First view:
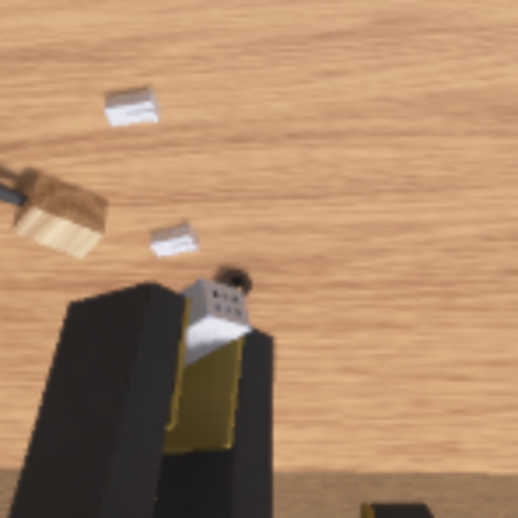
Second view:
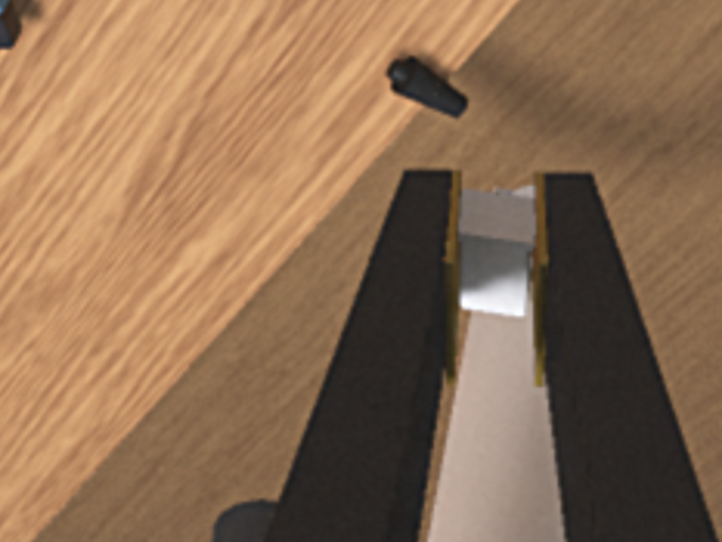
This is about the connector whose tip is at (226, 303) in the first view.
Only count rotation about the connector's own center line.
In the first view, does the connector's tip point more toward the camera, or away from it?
toward
